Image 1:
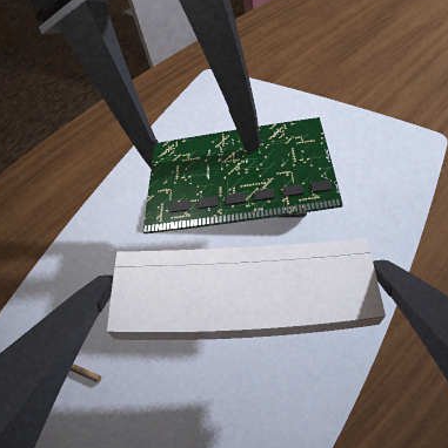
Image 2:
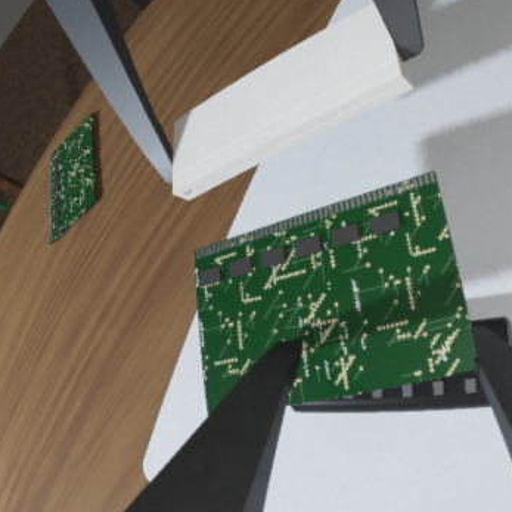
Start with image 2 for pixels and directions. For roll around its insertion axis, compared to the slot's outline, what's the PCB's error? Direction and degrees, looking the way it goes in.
Clockwise 8°
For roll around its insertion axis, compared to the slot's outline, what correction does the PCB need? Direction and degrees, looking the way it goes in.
Counterclockwise 8°
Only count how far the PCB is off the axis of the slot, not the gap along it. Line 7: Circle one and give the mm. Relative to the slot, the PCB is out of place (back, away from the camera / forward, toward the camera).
Back, away from the camera, 8.7 mm
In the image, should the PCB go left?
Yes
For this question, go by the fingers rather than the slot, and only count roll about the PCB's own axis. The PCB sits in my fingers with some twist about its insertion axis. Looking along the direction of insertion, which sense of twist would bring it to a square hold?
Clockwise
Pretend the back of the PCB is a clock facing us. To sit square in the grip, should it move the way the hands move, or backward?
It should move the way the hands move, 20°.
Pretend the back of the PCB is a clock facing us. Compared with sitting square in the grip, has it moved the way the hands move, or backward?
It has moved backward, 20°.
